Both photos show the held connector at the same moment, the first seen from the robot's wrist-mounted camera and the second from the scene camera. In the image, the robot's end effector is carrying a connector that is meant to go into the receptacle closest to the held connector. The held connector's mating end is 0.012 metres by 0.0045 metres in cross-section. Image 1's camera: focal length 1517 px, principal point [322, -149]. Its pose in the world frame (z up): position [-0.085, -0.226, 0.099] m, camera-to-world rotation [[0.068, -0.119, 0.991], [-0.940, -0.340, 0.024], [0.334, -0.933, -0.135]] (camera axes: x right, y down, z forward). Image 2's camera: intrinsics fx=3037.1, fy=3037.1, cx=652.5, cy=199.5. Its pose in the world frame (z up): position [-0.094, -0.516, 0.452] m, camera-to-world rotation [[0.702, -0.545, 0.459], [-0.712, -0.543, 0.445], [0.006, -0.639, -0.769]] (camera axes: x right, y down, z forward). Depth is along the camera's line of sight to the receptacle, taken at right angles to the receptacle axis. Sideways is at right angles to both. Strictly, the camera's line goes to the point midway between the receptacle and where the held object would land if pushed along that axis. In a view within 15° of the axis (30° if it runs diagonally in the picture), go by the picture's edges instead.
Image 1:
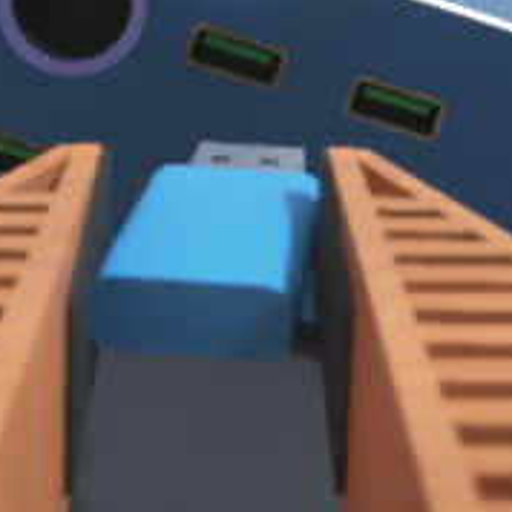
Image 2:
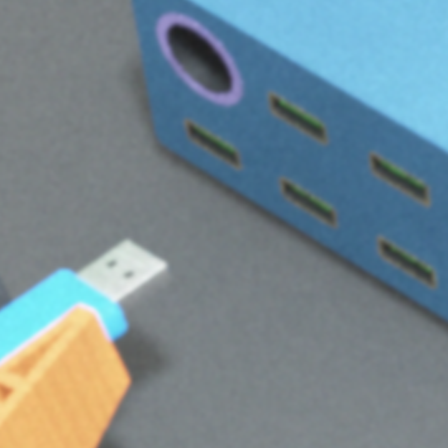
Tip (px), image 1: [251, 163]
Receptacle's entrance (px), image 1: [235, 57]
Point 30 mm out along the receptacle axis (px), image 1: [236, 131]
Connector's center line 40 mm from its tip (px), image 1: [192, 309]
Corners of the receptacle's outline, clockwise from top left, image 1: [199, 27], [283, 54], [271, 86], [187, 59]
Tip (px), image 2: [150, 261]
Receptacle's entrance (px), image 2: [297, 118]
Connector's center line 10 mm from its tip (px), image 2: [104, 292]
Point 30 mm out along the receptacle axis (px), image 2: [185, 221]
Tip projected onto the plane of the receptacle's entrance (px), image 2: [304, 120]
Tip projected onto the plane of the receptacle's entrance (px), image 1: [247, 57]
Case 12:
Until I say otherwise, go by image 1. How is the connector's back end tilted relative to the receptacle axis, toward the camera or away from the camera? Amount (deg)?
Toward, 3°
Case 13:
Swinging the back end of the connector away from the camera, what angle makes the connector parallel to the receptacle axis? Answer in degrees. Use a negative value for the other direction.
3
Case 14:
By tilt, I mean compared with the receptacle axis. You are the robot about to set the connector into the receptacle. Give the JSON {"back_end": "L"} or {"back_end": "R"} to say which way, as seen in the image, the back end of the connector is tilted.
{"back_end": "L"}
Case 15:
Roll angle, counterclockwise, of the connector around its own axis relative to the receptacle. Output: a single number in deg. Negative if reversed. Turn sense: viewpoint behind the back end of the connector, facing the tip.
17
